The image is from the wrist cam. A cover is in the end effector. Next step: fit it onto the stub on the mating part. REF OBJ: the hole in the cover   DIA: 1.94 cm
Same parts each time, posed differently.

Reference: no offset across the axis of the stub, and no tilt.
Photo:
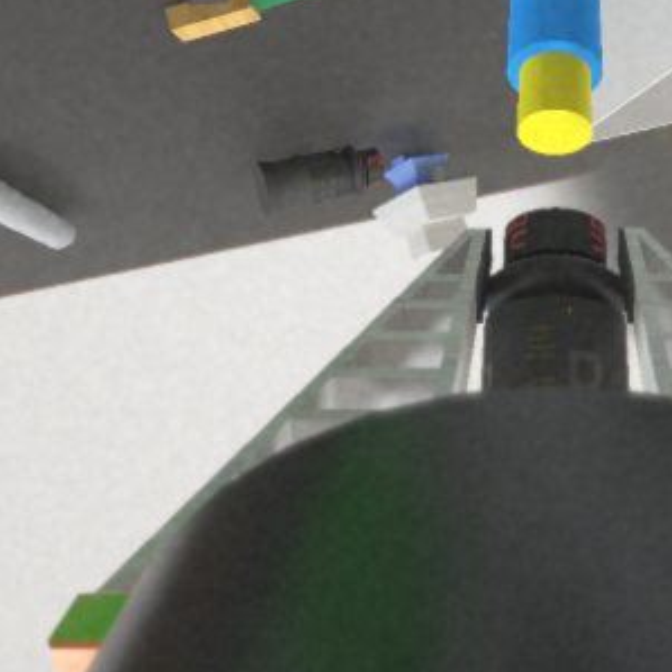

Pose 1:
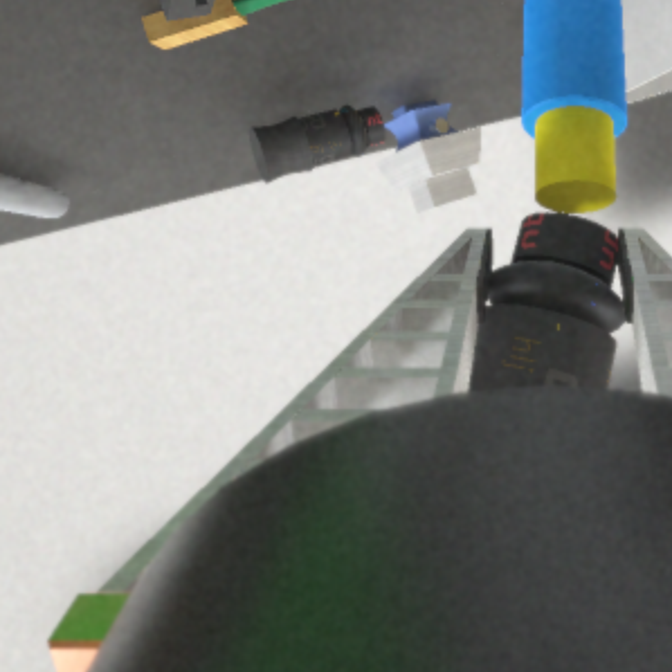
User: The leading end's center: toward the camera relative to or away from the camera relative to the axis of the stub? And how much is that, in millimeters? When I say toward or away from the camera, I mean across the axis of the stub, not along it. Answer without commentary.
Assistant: 4.0 mm away

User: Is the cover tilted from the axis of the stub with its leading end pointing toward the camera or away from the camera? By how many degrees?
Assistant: 0.3 deg toward
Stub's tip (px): (575, 197)
